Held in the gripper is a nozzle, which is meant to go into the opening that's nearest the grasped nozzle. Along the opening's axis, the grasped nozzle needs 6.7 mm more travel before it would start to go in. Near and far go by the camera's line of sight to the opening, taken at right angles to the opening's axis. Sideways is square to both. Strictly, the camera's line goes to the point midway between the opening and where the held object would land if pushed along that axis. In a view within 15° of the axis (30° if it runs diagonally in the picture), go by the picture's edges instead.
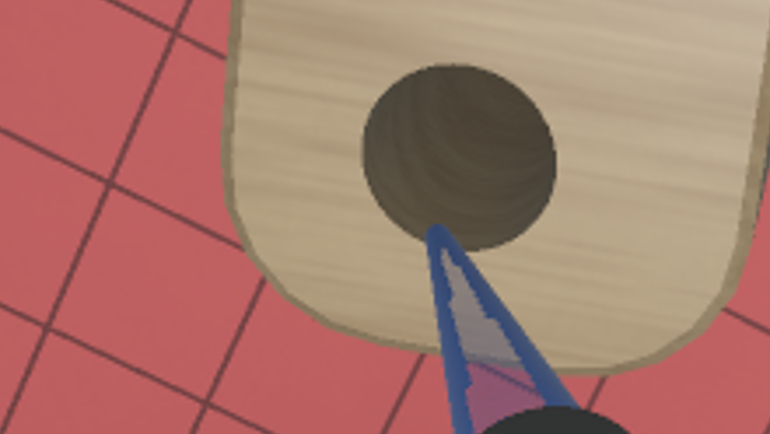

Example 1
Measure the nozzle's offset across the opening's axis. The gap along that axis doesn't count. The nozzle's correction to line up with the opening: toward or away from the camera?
Toward
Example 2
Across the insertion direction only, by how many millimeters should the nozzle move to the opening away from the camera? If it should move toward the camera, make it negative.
-2 mm
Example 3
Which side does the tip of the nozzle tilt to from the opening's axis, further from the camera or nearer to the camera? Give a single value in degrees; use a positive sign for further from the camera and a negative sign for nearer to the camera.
10
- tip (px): x=438, y=236
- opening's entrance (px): x=459, y=159
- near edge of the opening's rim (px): x=504, y=78
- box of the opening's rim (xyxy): [361, 64, 556, 251]
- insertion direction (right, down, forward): [0.00, -0.42, 0.91]
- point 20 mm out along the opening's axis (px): x=390, y=280
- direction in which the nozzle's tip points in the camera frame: [-0.29, -0.39, 0.87]
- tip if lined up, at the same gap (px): x=437, y=196
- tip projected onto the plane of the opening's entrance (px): x=459, y=197
